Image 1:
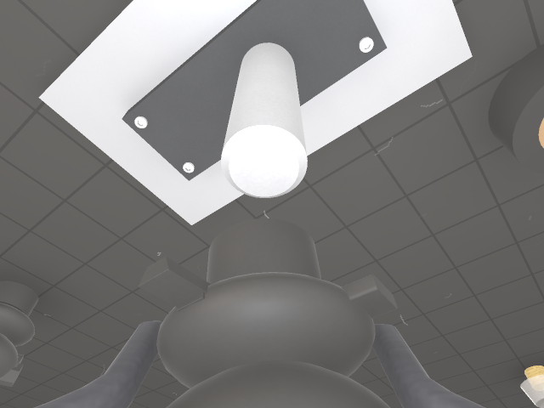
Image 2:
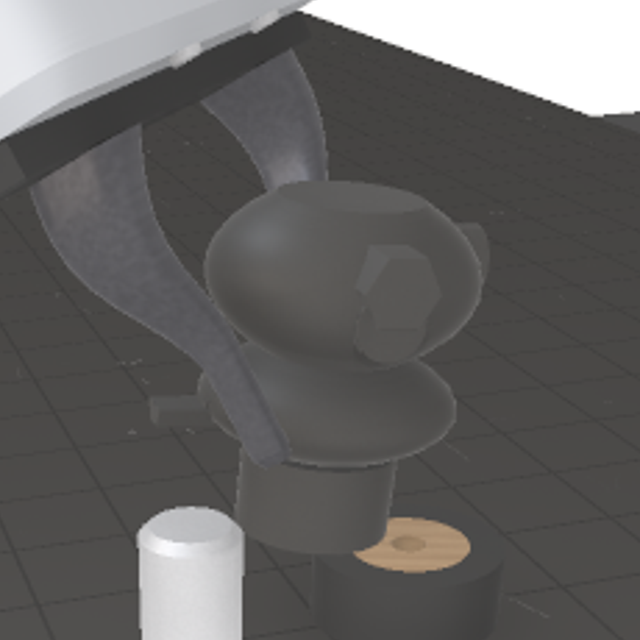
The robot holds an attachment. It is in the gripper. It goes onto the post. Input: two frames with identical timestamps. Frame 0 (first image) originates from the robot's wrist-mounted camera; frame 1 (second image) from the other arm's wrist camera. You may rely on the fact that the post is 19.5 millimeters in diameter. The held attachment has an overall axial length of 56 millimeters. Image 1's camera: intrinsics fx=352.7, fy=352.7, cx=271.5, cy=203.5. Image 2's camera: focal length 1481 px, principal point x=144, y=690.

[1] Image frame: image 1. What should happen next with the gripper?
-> Swing the attachment's rear end 4° left and 4° closer to the camera, pivoting on its leading end. Move the attachment 23.1 mm closer to the camera. Then push it straight on.
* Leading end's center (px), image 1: x=262, y=254
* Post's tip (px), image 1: x=264, y=169
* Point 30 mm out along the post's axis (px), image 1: x=259, y=277
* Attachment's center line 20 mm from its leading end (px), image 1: x=266, y=328
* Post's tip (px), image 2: x=190, y=524
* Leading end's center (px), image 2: x=310, y=523
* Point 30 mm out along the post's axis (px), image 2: x=188, y=368
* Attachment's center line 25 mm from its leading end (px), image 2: x=327, y=387
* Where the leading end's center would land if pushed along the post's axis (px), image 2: x=309, y=544
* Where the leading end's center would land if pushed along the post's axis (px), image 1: x=262, y=242
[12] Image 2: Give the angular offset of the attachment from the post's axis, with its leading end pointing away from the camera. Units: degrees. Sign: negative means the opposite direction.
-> -2
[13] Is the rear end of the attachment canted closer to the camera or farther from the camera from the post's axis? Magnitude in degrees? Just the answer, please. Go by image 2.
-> 2° farther
